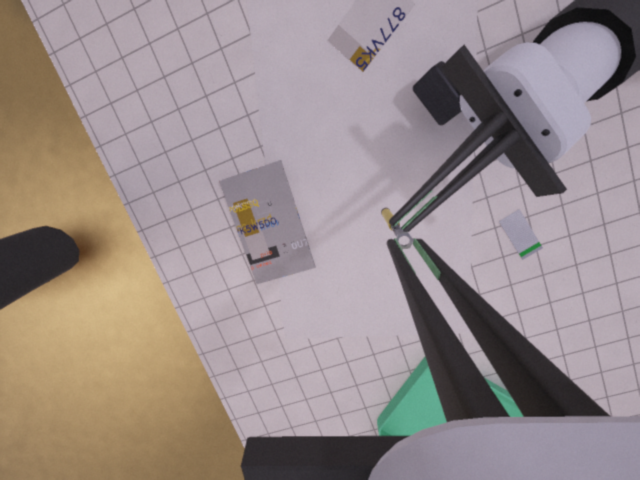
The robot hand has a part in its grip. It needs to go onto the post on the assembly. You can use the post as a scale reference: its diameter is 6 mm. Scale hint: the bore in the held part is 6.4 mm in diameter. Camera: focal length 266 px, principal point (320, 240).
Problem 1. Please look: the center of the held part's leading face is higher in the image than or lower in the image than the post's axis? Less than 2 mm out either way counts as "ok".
ok
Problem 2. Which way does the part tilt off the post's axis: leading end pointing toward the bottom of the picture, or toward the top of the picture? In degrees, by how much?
Can't tell exactly from this view: probably between 14° up and 18° down. A closer look or another angle would help.
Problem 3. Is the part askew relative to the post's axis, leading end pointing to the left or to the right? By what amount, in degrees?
Unclear from this view: somewhere between 17° left and 13° right. A closer look or another angle would help.
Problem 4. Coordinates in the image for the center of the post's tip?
(399, 233)
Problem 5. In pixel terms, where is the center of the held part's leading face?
(404, 239)
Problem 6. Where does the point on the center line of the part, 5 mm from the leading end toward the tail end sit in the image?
(404, 241)
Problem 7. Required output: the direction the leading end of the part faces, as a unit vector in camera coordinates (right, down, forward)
[0.28, -0.17, 0.94]
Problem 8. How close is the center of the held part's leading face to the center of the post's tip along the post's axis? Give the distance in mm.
12.6 mm
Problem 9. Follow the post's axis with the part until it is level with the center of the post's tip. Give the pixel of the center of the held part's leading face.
(400, 234)
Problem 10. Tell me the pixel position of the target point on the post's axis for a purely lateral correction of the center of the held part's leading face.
(402, 238)
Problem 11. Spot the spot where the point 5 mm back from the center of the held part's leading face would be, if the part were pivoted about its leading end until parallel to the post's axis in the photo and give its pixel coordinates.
(405, 242)
